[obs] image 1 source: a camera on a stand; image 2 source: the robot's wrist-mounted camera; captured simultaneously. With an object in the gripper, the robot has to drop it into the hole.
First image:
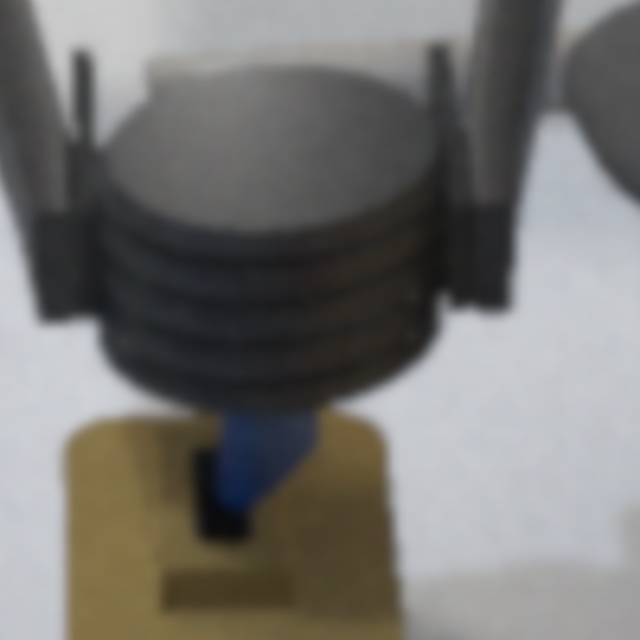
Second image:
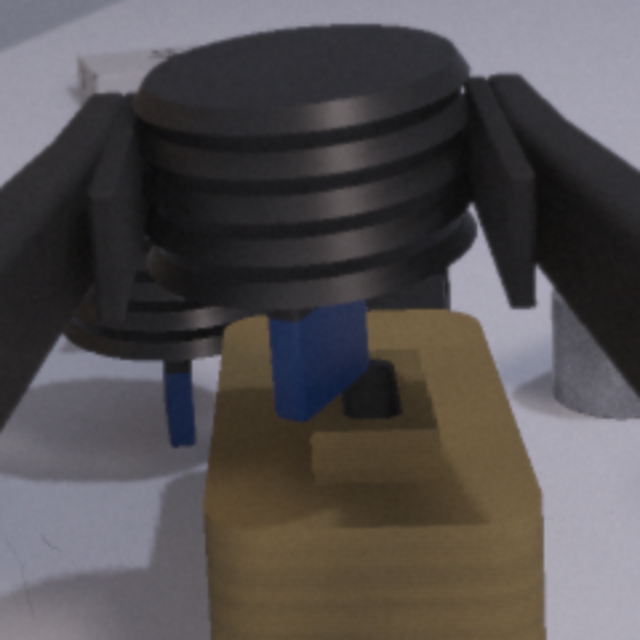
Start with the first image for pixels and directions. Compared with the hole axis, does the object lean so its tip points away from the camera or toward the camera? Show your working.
If it were straight, the object would be seen about 55° from end-on
It's seen about 59° from end-on
Its back end leans 59 - 55 = 4° away from the camera, so its tip points toward the camera
Final answer: Toward
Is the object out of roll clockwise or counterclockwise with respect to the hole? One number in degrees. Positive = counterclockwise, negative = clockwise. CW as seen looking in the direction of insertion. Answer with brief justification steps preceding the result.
Across its tip, its midline runs from (254, 469) to (286, 478)
Matched to the hole, that would run from (252, 474) to (288, 473)
So it's rolled about 30° clockwise
Final answer: -30
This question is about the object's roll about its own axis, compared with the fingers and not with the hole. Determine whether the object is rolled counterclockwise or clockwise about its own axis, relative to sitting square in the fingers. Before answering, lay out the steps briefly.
Across its tip, its midline runs from (254, 469) to (286, 478)
Square in the fingers, that would run from (252, 474) to (288, 474)
So it's rolled about 30° clockwise
Final answer: Clockwise
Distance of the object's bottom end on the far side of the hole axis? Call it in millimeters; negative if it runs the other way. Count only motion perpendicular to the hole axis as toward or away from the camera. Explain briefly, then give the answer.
The first image: tip at (270, 474), hole at (221, 494)
The second image: tip at (324, 391), hole at (369, 387)
Let g be the gap along the axis, d the offset away from the first image's camera, and s the offset to the right in the first image
s ≈ 5.2 mm
In the first image it looks 2.0 mm out along the axis: 0.82 g + 0.57 d = 2.0
In the second image it looks -0.3 mm out along the axis: 0.93 g - 0.36 d = -0.3
Solving: g = 0.7 mm, d = 2.6 mm
Final answer: 2.6
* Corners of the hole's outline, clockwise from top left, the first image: (193, 447), (244, 446), (250, 542), (198, 543)
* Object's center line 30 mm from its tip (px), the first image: (272, 219)
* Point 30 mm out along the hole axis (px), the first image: (216, 250)
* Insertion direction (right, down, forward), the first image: [-0.02, 0.74, 0.67]
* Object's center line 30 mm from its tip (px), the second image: (306, 138)
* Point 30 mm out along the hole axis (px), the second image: (358, 132)
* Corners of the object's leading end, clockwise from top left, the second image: (275, 416), (340, 362), (370, 367), (305, 423)
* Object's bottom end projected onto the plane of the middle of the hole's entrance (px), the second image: (324, 397)
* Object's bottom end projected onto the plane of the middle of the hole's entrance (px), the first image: (270, 479)
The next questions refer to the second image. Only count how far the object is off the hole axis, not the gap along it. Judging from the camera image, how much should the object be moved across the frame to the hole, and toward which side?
5.2 mm toward the right
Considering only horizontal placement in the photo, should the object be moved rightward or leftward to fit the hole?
It should be moved rightward.
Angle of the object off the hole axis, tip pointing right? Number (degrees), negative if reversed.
1
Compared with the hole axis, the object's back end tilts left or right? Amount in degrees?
Left, 1°
